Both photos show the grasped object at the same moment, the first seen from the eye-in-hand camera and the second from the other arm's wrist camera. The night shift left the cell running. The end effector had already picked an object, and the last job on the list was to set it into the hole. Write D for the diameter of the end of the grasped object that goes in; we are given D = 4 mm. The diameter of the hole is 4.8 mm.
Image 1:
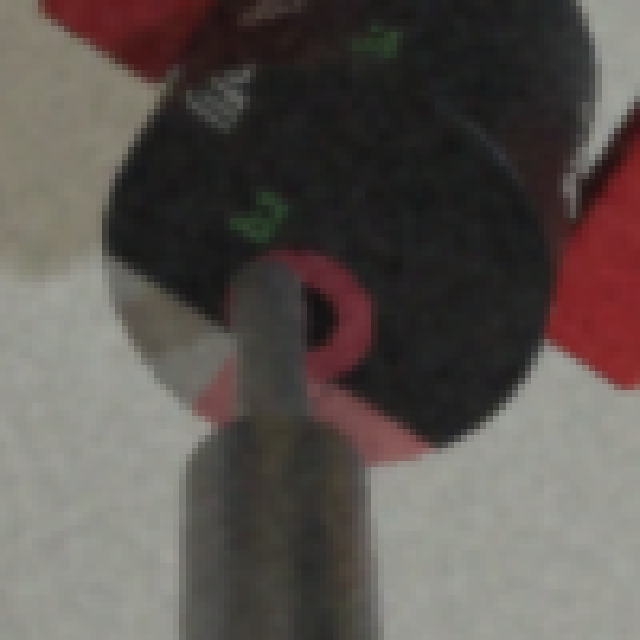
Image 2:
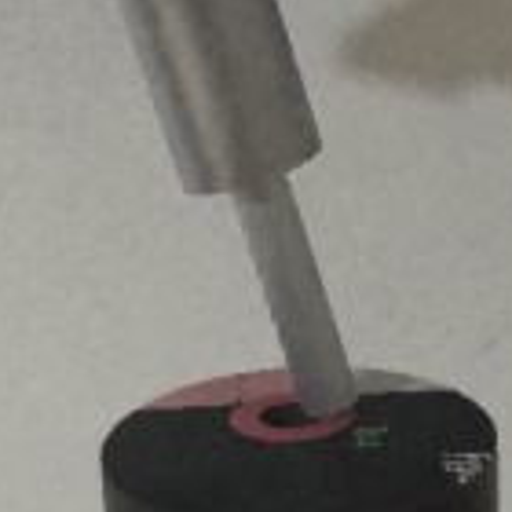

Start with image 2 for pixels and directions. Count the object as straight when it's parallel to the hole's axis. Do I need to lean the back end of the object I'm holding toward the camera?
No.
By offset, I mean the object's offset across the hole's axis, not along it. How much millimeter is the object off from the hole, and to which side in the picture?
2.8 mm to the right
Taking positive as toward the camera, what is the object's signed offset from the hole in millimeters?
+1.4 mm
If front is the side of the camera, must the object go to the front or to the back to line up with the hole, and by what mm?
To the back, 1.4 mm.
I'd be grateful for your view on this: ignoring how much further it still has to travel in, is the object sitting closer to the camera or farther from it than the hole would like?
closer
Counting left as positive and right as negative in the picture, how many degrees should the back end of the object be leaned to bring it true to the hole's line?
-14°
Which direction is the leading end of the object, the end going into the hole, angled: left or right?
right
